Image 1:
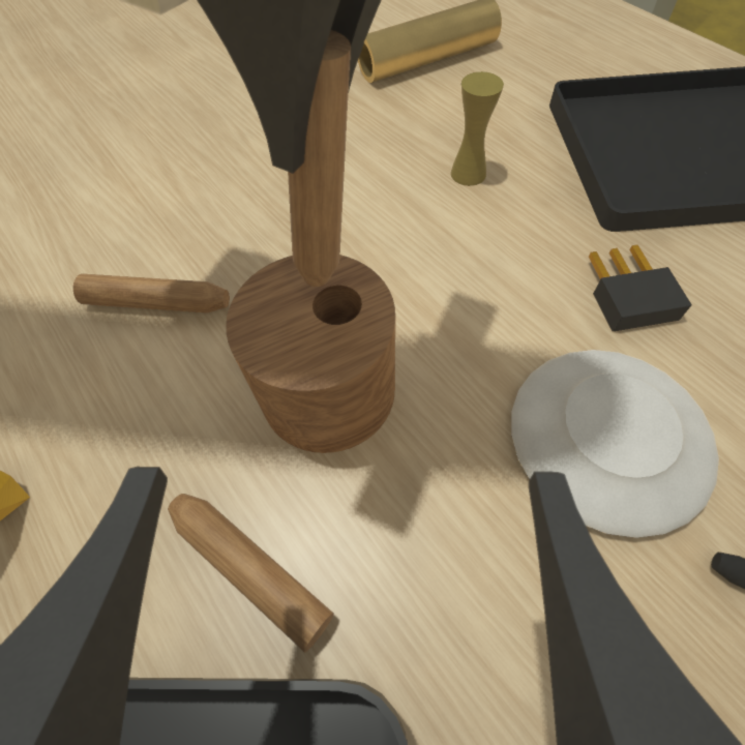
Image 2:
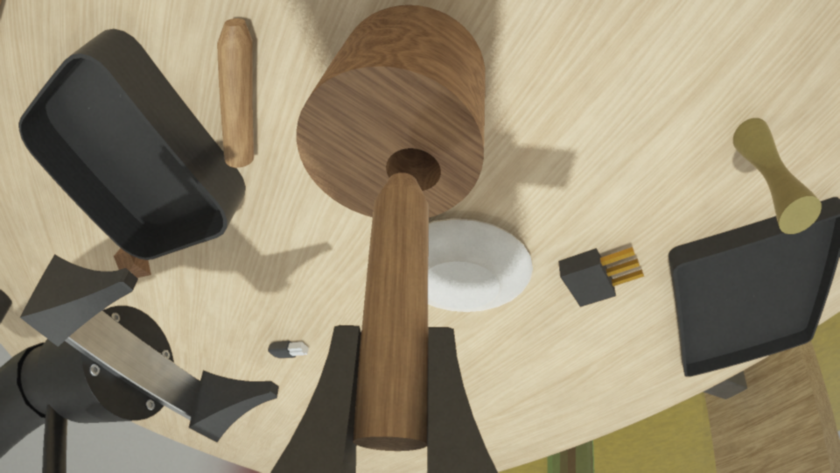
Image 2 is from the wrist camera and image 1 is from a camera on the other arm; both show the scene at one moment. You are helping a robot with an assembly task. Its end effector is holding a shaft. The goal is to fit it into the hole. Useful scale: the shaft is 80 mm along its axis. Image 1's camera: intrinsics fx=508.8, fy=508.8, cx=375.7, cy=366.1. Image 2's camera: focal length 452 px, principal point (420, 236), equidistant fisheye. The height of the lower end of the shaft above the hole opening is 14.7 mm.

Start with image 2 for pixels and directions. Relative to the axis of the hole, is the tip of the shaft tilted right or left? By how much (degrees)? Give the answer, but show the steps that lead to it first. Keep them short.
Tip at (402, 183)
50 mm back along its center line: (395, 327)
If it were straight, that would be at (372, 317)
The difference has a component of 24.8 px right
At about 4.05 px/mm, that's 24.8 / 4.05 = 6.1 mm
Its tail end leans asin(6.1 / 50) = 7° that way, so its tip points left
Answer: left, 7 deg

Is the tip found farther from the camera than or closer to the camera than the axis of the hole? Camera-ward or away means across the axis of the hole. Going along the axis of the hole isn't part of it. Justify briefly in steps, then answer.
Image 2: tip at (402, 183), hole at (413, 170)
Image 1: tip at (316, 277), hole at (337, 304)
Let g be the gap along the axis, d the offset away from image 2's camera, and s the offset to the right in image 2
s ≈ -2.6 mm
In image 2 it looks 4.7 mm out along the axis: 0.64 g + 0.77 d + 0.01 s = 4.7
In image 1 it looks 10.9 mm out along the axis: 0.61 g - 0.56 d + 0.56 s = 10.9
Solving: g = 14.7 mm, d = -6.1 mm
Answer: closer

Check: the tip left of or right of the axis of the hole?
left

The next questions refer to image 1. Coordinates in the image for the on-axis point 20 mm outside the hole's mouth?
(331, 270)

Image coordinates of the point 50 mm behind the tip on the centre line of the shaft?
(316, 155)

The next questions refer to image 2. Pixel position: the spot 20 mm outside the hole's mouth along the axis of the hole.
(404, 209)

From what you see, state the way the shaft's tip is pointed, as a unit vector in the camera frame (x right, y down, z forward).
[0.01, -0.79, 0.62]

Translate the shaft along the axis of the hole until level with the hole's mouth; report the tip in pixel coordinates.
(408, 155)

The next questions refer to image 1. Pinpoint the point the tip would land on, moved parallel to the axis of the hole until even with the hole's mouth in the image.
(321, 301)

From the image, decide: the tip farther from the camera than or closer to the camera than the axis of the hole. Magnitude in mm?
farther, 2.6 mm
